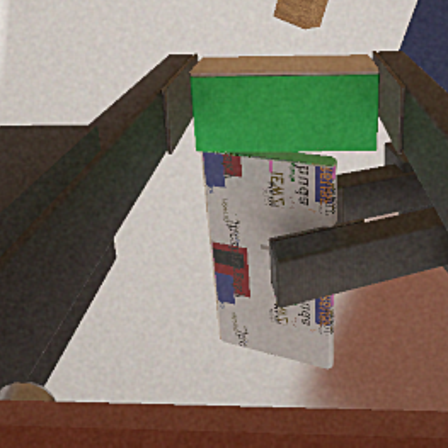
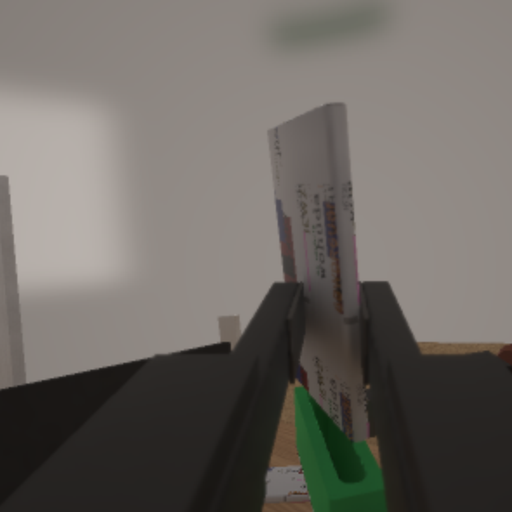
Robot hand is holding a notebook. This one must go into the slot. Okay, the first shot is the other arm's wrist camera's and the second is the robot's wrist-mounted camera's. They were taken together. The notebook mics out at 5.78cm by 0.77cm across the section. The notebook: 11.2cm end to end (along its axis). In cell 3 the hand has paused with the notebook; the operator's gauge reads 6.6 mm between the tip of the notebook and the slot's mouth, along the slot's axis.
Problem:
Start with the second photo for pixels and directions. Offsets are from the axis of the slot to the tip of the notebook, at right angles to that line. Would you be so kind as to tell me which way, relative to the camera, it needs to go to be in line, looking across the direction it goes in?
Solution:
Toward the camera

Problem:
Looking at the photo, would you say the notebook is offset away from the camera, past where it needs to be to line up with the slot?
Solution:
Yes

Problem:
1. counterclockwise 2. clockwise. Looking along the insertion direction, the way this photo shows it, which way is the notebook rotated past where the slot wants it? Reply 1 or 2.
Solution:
1

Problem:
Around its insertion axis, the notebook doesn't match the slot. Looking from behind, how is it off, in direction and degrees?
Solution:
Counter-clockwise by 12°

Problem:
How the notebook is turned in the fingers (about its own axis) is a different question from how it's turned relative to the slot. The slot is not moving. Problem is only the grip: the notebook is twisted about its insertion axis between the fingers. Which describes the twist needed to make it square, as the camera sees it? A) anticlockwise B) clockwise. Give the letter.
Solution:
B

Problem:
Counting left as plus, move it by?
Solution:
-1.9 mm

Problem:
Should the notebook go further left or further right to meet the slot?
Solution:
right
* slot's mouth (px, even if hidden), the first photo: [285, 138]
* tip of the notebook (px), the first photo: [266, 153]
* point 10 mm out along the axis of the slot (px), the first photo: [286, 160]
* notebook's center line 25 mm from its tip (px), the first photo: [269, 203]
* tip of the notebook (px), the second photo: [327, 402]
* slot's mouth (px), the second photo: [332, 427]
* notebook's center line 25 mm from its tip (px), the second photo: [321, 347]
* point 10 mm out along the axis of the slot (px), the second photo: [331, 405]
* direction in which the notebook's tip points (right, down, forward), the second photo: [0.09, 0.97, 0.23]
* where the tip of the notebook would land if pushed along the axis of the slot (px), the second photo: [327, 416]
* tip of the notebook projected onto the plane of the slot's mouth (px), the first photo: [266, 138]

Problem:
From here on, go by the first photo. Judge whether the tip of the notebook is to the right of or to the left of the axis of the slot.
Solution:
left

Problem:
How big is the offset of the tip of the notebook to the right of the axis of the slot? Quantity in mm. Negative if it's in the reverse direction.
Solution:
-8.0
